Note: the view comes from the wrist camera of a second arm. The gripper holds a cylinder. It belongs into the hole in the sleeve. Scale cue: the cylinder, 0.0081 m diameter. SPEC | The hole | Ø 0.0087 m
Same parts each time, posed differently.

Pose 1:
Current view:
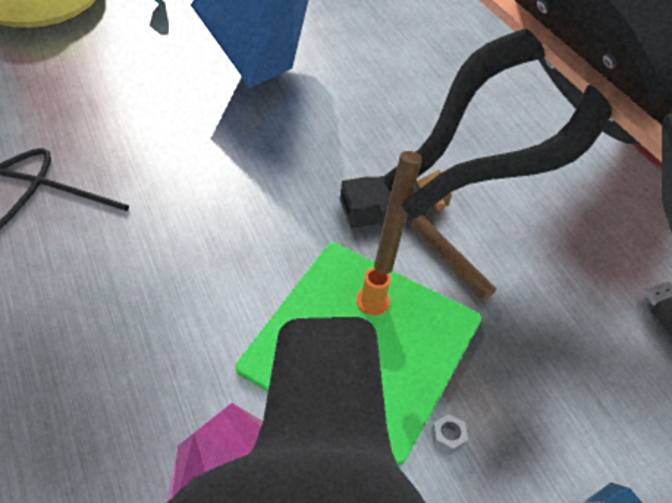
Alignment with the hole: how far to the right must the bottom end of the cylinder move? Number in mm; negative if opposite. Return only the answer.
-1
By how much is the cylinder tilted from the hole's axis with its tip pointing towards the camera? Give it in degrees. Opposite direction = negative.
11
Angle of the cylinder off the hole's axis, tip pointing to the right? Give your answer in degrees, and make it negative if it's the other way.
-2
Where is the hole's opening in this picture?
(377,277)
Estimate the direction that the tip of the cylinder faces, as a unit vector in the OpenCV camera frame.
[-0.11, 0.70, 0.70]
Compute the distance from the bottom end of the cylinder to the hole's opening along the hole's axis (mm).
15

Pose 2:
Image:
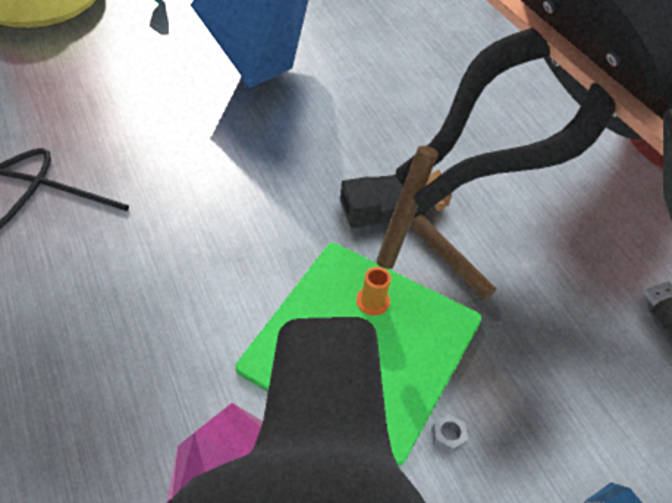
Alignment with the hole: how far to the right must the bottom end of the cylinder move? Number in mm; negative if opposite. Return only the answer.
-2
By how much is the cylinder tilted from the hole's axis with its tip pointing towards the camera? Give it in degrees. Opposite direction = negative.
18
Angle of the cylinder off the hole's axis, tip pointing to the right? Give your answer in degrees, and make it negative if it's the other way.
-7
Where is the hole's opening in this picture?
(377,277)
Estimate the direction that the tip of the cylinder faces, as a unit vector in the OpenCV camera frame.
[-0.23, 0.75, 0.62]
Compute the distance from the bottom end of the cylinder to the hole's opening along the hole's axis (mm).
10

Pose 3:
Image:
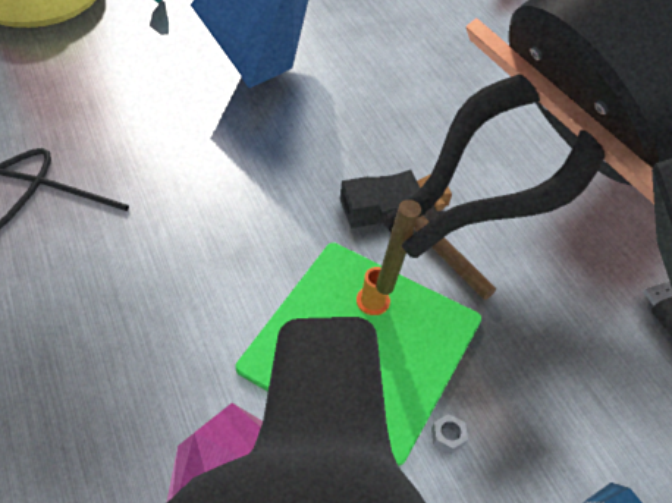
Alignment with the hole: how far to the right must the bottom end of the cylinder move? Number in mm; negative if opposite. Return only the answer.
-4
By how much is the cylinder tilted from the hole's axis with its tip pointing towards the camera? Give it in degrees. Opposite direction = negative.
-3
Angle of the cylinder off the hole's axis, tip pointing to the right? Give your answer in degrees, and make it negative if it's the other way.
-3
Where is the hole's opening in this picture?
(377,277)
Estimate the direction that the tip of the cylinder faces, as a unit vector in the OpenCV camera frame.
[-0.08, 0.52, 0.85]
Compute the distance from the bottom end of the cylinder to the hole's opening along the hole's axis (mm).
1

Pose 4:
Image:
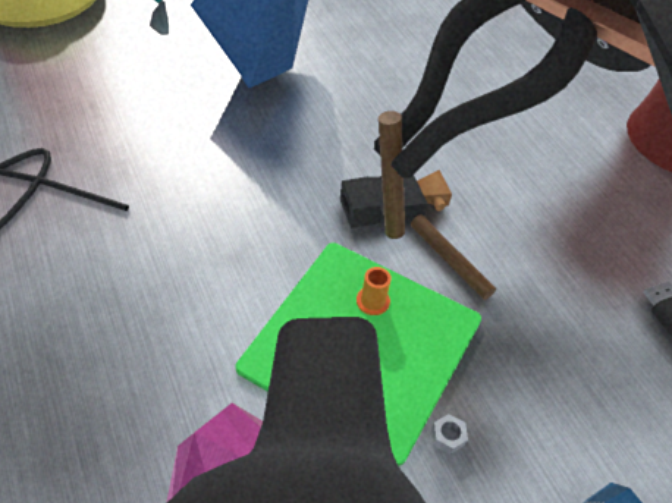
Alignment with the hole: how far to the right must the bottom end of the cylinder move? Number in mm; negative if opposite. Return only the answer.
-3
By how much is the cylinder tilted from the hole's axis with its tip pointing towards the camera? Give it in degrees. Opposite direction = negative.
4
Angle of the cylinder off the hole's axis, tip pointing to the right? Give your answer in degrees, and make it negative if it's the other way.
11
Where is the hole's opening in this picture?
(377,277)
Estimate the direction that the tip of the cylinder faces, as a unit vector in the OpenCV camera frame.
[0.12, 0.66, 0.74]
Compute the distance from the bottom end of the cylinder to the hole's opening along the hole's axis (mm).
29
